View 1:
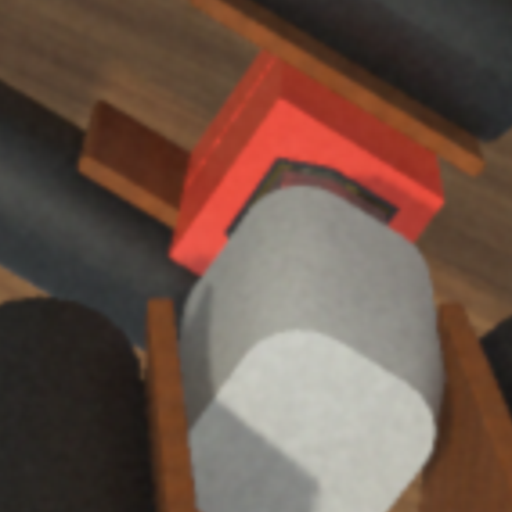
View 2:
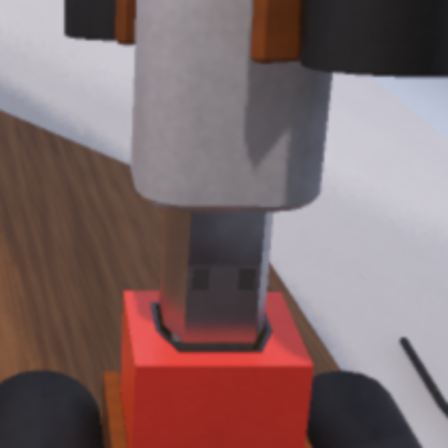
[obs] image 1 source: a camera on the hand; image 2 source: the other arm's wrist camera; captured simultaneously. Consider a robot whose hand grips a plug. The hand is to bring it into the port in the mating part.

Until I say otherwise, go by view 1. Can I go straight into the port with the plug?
Yes. It's lined up and straight, so guide it straight in.
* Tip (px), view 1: (305, 230)
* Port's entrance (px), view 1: (305, 229)
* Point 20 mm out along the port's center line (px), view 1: (301, 351)
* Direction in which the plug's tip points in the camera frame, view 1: [0.14, -0.30, 0.95]
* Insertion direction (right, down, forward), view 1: [0.14, -0.29, 0.95]
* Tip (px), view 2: (212, 324)
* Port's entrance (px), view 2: (212, 326)
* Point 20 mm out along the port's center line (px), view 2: (229, 87)
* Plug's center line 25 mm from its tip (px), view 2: (233, 16)
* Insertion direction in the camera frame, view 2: [0.00, 0.92, 0.39]
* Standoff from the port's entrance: 0.2 mm
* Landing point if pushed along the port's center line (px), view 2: (212, 326)
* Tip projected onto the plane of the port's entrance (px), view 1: (305, 229)
